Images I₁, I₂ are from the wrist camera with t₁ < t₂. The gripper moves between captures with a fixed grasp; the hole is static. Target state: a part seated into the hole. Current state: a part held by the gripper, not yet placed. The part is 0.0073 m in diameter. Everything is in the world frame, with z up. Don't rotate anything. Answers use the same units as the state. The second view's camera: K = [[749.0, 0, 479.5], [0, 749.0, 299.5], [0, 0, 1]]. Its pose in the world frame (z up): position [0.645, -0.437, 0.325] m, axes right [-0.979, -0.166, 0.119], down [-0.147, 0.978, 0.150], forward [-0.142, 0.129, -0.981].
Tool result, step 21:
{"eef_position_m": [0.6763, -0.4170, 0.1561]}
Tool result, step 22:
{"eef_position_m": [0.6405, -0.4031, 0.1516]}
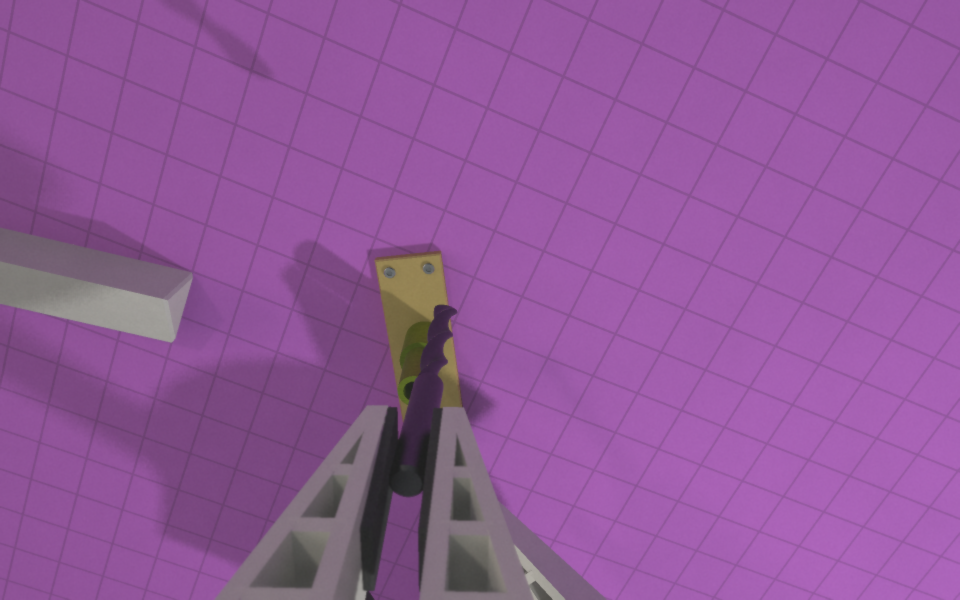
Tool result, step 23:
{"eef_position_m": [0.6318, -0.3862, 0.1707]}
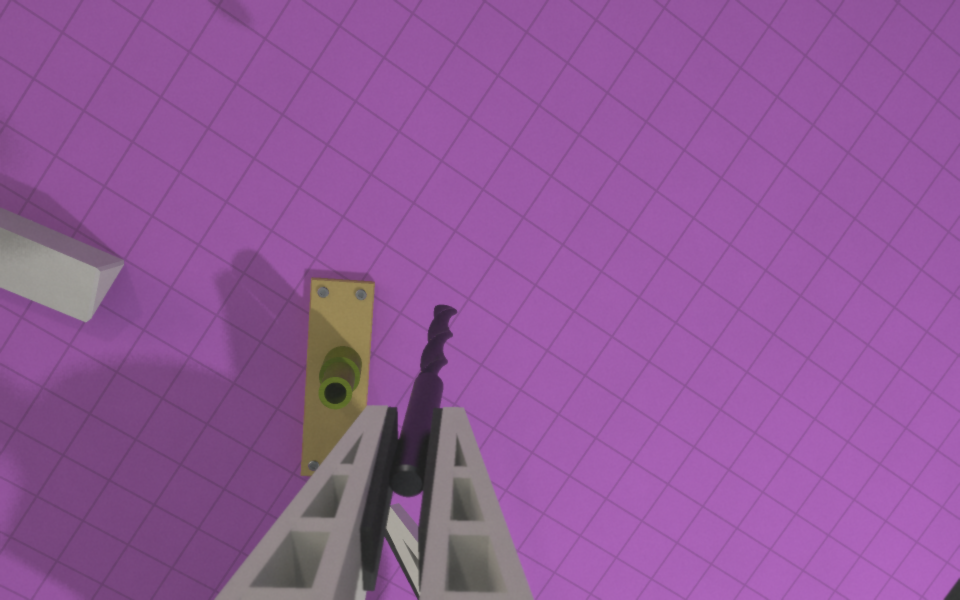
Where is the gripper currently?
[0.6318, -0.3862, 0.1707]
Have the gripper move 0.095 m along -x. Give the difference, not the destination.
[-0.0950, 0.0000, 0.0000]
